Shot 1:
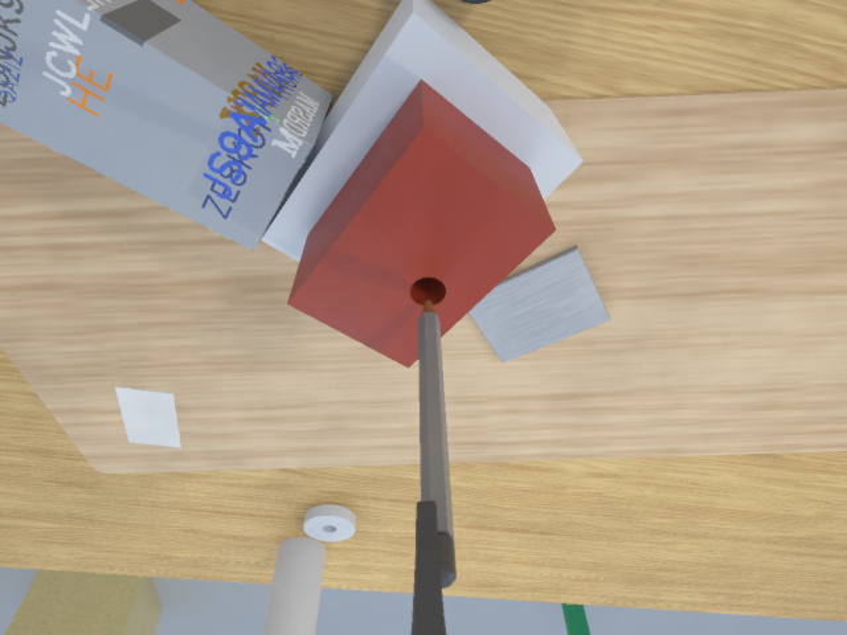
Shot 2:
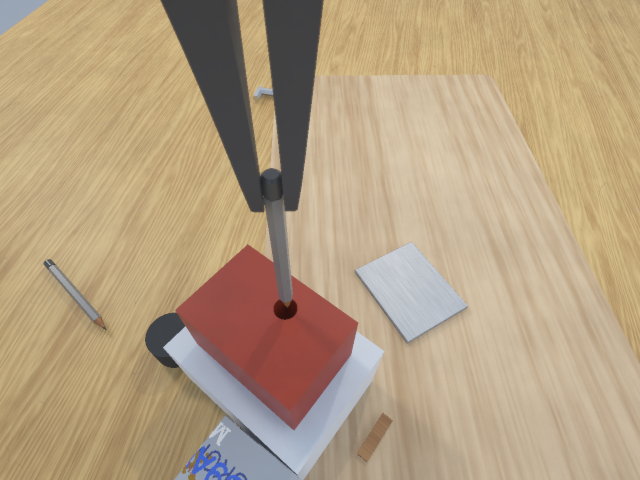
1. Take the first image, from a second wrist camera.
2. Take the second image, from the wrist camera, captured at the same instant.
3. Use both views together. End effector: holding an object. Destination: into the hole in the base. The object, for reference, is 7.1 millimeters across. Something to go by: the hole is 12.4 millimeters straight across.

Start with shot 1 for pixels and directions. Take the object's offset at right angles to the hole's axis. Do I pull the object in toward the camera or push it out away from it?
Pull it in toward the camera, 1.1 mm.

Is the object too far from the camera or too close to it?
Too far from the camera, by 1.1 mm.
